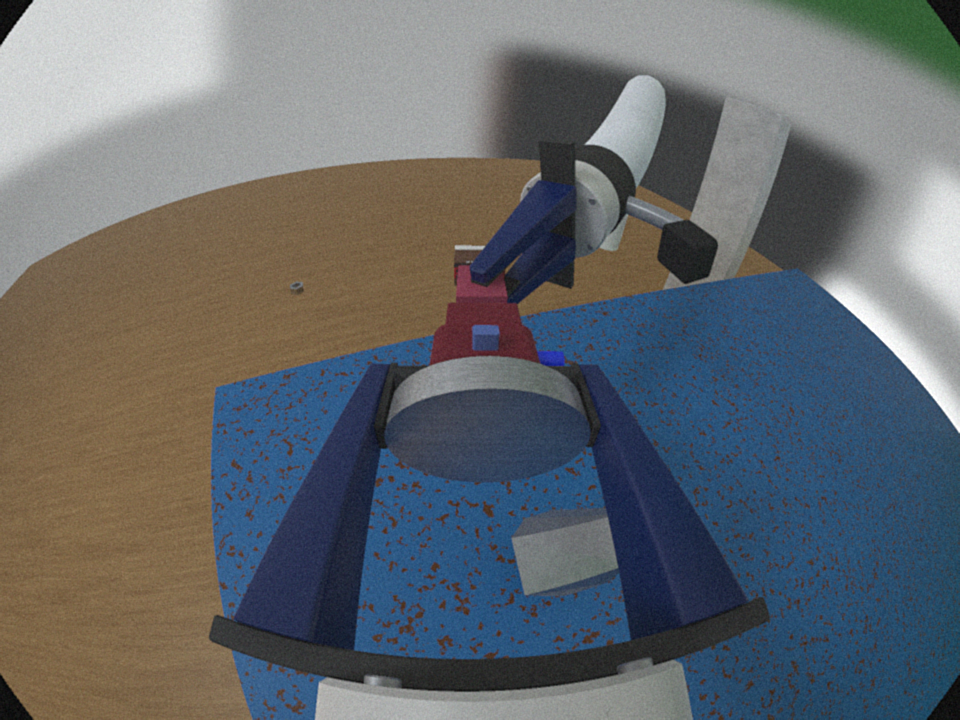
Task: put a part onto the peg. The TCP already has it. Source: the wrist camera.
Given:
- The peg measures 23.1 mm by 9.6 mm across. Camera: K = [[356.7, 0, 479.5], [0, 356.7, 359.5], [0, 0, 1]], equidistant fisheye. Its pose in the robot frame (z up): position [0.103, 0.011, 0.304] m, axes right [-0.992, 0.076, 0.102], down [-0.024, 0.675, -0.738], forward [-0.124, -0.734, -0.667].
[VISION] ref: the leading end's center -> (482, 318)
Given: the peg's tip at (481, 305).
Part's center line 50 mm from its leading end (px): (486, 398)
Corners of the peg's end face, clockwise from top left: (455, 296), (507, 296), (506, 315), (456, 314)
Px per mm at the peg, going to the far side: 1.9
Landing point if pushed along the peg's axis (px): (481, 305)
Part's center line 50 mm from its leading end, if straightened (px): (486, 399)

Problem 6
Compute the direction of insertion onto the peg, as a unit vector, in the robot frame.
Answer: [-0.06, -0.99, -0.10]

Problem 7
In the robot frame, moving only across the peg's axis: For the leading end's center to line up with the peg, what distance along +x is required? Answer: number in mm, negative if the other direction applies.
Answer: 0.0

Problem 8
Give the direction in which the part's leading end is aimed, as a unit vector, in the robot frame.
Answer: [-0.07, -0.99, -0.10]

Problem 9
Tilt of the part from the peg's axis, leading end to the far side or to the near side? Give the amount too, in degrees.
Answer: 0 degrees

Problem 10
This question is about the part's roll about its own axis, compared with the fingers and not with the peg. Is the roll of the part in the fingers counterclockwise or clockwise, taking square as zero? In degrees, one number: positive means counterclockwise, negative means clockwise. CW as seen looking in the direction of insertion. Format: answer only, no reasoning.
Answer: 0

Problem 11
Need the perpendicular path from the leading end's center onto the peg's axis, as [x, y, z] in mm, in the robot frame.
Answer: [0.0, 0.0, 0.0]
